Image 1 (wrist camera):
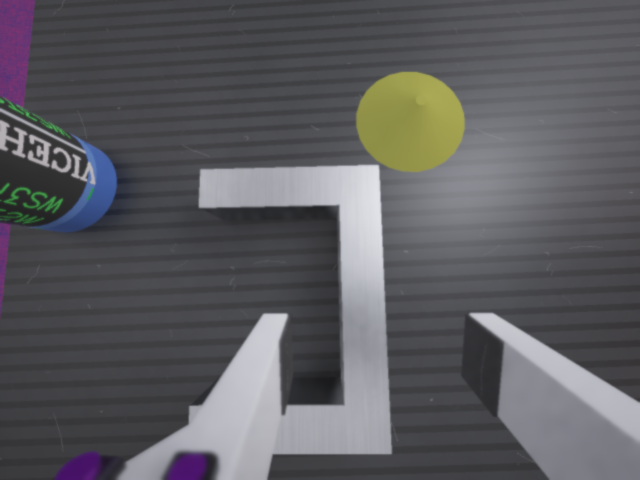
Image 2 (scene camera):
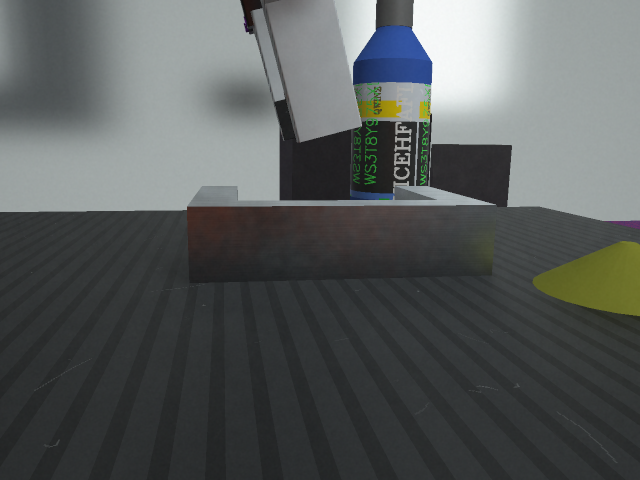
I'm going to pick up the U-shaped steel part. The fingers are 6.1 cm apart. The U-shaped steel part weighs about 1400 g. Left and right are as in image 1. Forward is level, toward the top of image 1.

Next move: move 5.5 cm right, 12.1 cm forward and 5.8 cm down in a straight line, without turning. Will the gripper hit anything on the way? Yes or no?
Yes
